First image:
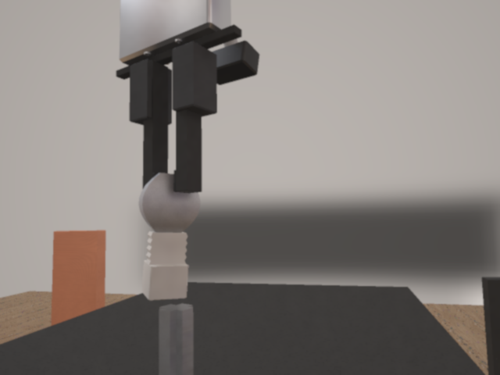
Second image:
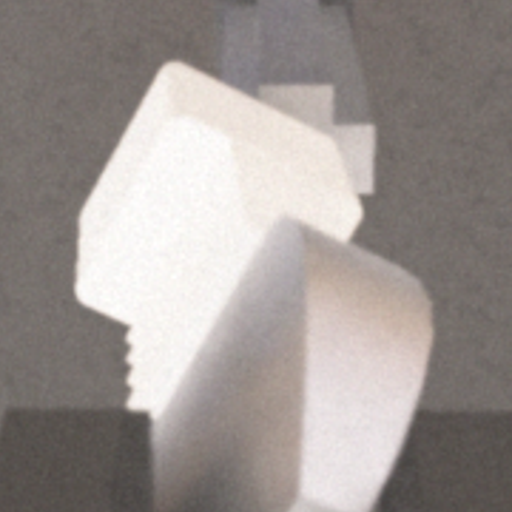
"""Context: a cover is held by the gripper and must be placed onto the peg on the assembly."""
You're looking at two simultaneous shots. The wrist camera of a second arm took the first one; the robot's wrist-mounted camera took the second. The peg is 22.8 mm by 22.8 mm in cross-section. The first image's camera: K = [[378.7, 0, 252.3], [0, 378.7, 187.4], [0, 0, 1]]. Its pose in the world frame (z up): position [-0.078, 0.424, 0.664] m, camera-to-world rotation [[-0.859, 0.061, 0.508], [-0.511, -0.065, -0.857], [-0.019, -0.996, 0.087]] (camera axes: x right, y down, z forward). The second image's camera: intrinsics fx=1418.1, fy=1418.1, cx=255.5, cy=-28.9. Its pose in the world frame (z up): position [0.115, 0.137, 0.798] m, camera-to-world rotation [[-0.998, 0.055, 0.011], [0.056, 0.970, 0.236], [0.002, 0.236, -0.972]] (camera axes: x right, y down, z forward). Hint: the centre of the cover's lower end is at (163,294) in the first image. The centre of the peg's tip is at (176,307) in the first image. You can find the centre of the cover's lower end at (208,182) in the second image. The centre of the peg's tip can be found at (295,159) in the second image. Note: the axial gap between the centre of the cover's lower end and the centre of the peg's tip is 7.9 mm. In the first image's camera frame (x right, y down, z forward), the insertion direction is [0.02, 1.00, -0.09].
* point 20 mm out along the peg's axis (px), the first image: (176,278)
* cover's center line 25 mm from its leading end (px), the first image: (166,260)
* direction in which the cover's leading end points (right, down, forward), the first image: [-0.06, 1.00, -0.04]
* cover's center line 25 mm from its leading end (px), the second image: (220,257)
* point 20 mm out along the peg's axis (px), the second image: (299,214)
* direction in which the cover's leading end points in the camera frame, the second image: [-0.09, -0.23, 0.97]
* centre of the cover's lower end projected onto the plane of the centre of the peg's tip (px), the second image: (209,161)
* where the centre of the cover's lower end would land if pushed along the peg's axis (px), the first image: (163,305)
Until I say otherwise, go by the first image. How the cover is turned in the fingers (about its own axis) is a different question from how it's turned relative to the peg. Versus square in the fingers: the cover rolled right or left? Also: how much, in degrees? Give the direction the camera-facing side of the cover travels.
29 degrees left
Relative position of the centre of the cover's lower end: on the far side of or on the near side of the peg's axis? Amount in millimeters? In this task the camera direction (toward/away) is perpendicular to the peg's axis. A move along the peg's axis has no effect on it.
8.8 mm to the far side
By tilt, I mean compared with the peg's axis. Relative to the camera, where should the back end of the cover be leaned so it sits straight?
Away from the camera
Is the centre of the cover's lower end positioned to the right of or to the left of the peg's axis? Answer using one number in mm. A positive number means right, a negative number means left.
-8.9
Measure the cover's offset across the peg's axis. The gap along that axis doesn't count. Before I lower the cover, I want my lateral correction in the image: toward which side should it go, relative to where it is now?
The right.
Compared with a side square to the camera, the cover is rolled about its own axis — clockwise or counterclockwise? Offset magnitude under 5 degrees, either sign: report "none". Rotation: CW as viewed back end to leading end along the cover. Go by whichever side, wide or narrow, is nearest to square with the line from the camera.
counterclockwise
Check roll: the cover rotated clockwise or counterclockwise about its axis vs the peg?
clockwise
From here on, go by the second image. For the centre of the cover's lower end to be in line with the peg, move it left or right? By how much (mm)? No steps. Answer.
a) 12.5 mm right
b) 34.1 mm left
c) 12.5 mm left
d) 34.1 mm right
a
